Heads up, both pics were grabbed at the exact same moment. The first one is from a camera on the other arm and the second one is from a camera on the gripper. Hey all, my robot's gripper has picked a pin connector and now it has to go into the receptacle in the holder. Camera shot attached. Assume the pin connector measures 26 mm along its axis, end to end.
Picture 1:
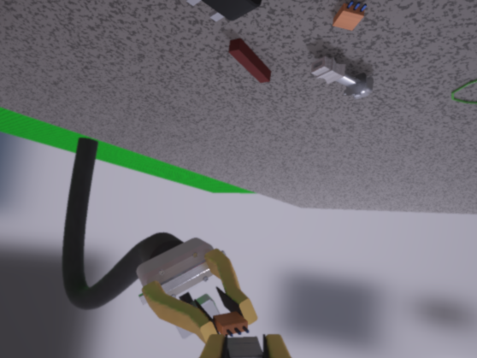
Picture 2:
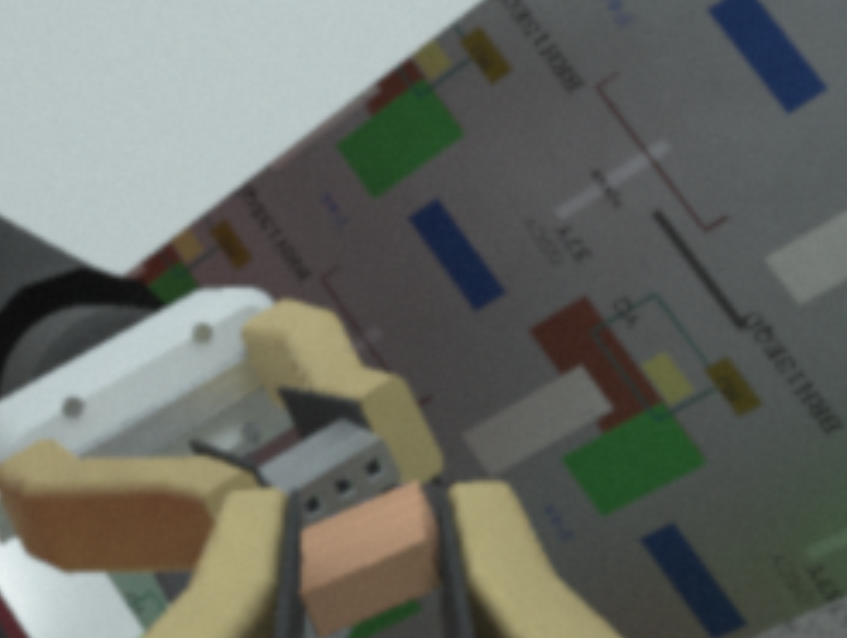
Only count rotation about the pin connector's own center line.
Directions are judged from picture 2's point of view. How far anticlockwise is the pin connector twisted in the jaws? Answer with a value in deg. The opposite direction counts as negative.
21.5
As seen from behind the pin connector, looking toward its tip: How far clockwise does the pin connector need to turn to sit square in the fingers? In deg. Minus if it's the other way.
21.5
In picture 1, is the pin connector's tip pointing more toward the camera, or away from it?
toward
